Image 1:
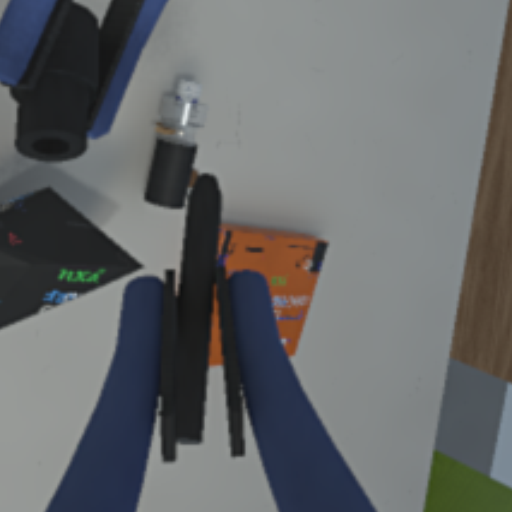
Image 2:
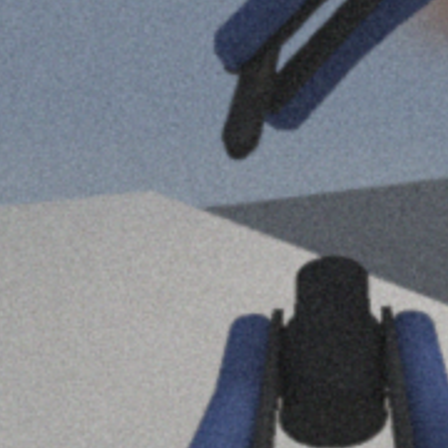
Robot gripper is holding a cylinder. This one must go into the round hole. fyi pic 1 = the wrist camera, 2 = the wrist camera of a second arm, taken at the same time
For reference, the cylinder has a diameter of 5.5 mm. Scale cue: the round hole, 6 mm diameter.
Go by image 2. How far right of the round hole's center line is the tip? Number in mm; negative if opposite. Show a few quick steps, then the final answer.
Tip at [237, 151], round hole at [332, 280]
Gap along the axis ≈ 5.8 mm
Pushed straight in, it lands at [233, 180]
Its miss has a component of 102.2 px left
Scale that way ≈ 7.13 px/mm
Offset = 102.2 / 7.13 = 14.3 mm
Final answer: -14.3
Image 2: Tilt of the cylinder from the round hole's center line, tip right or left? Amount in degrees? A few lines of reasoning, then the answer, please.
Tip at [237, 151]
20 mm back along its center line: [255, 80]
If it were straight, that would be at [246, 67]
The difference has a component of 9.3 px right
At about 6.5 px/mm, that's 9.3 / 6.5 = 1.4 mm
Its rear end leans asin(1.4 / 20) = 4° that way, so its tip points left
Final answer: 4° left
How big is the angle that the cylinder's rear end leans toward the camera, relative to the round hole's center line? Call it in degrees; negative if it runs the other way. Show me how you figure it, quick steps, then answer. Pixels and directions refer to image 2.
Tip at [237, 151]
20 mm back along its center line: [255, 80]
If it were straight, that would be at [246, 67]
The difference has a component of 11.9 px away from the camera
At about 5.24 px/mm, that's 11.9 / 5.24 = 2.3 mm
Its rear end leans asin(2.3 / 20) = 7° that way, so its tip points toward the camera
Final answer: -7
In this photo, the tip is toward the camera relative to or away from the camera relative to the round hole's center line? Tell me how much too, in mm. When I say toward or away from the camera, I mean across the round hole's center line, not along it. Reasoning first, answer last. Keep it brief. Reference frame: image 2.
Image 2: tip at [237, 151], round hole at [332, 280]
Image 1: tip at [207, 177], round hole at [51, 146]
Let g be the gap along the axis, d the offset away from image 2's camera, and s the offset to the right in image 2
s ≈ -14.3 mm
In image 2 it looks 17.9 mm out along the axis: 0.76 g - 0.65 d - 0.05 s = 17.9
In image 1 it looks 4.0 mm out along the axis: 0.89 g + 0.31 d - 0.34 s = 4.0
Solving: g = 5.9 mm, d = -19.6 mm
Final answer: 19.6 mm toward
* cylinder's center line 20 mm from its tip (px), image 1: [195, 301]
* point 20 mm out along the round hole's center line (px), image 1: [45, 268]
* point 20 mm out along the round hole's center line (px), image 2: [331, 189]
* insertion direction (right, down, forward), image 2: [0.07, 0.67, -0.74]
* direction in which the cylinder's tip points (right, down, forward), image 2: [0.01, 0.58, -0.82]
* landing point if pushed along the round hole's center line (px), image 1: [205, 144]
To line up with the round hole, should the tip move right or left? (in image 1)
left
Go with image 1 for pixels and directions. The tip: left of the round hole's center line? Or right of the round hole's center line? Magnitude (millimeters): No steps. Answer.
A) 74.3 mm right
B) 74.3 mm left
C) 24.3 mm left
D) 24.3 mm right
D
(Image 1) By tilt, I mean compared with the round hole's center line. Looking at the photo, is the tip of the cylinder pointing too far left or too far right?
It's pointing too far right.
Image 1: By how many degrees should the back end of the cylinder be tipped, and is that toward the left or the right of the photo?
8°, toward the right.
